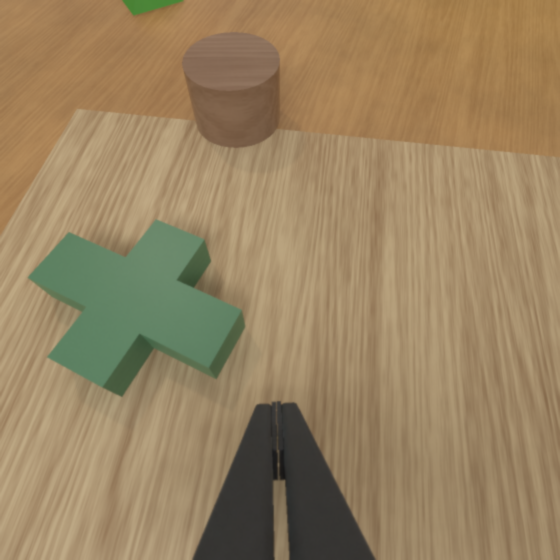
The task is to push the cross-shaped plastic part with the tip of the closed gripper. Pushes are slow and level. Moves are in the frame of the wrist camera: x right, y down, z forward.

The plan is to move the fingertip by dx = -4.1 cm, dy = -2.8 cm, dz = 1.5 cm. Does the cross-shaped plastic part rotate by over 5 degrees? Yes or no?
No
